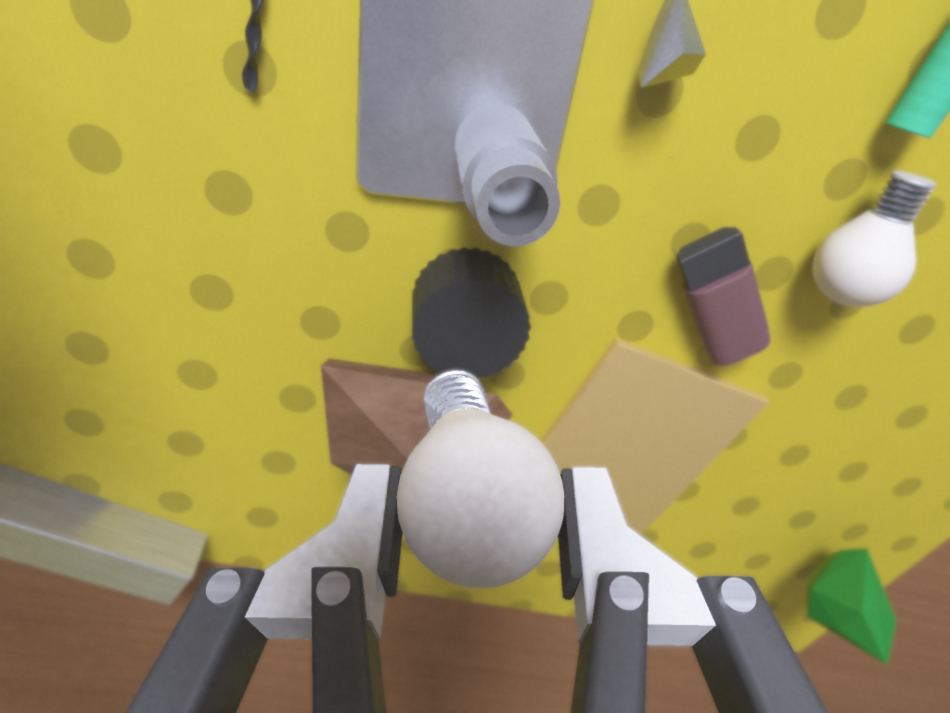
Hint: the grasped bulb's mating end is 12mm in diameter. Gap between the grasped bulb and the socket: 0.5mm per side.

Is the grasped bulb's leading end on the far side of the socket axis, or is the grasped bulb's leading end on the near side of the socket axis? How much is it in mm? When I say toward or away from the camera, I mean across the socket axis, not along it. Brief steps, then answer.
Leading end at (453, 393), socket at (518, 207)
Gap along the axis ≈ 28.1 mm
Pushed straight in, it lands at (446, 318)
Its miss has a component of 94.3 px to the far side
Scale that way ≈ 3.99 px/mm
Offset = 94.3 / 3.99 = 23.6 mm
Final answer: Far side, 23.6 mm
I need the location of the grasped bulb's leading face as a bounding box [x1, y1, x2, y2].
[424, 369, 481, 415]
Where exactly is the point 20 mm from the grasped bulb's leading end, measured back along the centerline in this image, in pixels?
(471, 465)
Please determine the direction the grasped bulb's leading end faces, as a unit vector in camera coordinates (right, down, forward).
[-0.19, -0.57, 0.80]
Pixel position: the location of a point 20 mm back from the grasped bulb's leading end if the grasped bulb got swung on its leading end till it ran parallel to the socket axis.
(459, 467)
